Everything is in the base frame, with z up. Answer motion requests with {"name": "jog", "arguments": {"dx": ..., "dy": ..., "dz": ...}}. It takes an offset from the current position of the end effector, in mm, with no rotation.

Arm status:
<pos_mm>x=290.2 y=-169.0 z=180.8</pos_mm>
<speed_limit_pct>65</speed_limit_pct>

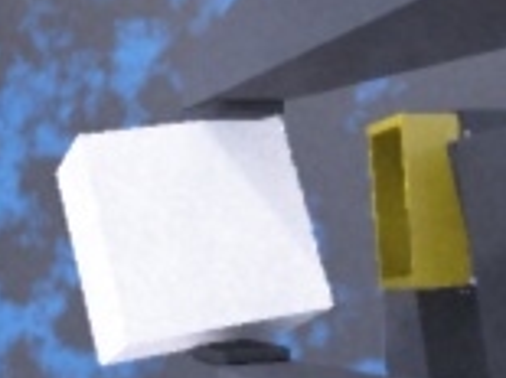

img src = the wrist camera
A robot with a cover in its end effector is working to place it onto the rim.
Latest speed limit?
65%
